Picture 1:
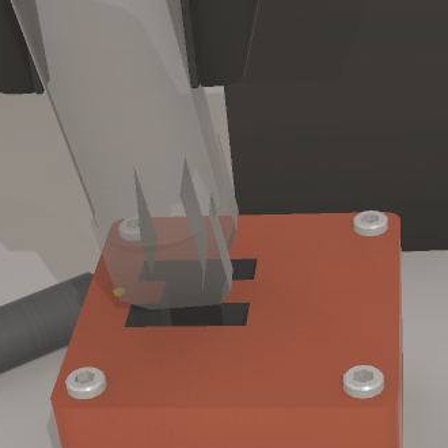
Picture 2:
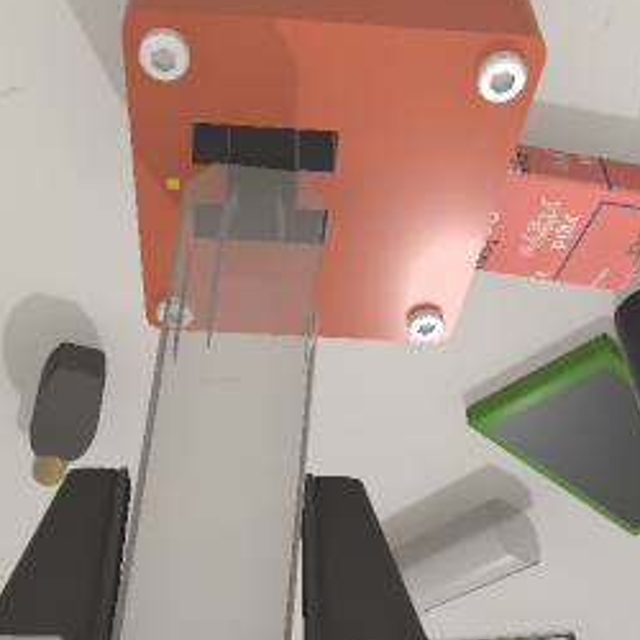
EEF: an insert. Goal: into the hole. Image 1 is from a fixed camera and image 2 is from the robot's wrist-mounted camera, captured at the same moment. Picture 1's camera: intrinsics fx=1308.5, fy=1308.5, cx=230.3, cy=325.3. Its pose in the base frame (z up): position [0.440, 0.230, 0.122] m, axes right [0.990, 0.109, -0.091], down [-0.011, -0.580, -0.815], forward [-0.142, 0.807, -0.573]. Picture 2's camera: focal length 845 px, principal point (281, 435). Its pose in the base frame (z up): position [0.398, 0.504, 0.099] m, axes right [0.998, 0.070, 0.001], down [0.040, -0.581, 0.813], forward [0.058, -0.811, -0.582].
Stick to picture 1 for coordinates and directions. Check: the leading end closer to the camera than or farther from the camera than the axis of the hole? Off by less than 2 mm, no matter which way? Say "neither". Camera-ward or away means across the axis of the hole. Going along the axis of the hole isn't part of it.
neither
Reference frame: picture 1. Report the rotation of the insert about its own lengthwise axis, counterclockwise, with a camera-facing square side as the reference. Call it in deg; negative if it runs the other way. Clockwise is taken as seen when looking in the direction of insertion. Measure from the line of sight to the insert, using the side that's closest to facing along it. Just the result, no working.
-18
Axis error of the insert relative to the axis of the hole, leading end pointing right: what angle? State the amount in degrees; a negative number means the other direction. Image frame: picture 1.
7
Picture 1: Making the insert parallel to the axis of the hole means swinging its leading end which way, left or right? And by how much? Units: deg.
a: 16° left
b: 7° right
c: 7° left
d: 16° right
c
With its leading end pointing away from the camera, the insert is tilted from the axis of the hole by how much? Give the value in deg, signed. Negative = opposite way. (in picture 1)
14
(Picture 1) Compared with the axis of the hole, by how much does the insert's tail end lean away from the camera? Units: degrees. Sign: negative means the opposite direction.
-14
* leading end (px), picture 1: (188, 280)
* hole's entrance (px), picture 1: (192, 291)
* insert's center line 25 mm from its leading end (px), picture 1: (155, 178)
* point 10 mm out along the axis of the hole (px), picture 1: (186, 244)
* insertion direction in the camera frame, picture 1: [0.09, 0.81, 0.57]
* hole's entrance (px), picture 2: (261, 187)
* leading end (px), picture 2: (257, 194)
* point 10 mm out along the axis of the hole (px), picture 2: (261, 231)
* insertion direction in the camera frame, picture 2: [0.00, -0.81, 0.58]
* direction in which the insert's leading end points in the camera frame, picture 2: [0.09, -0.93, 0.36]
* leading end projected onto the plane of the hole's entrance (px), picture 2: (257, 185)
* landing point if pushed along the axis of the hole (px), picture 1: (189, 290)
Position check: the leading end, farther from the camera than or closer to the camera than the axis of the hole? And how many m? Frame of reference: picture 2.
0.0004 m closer
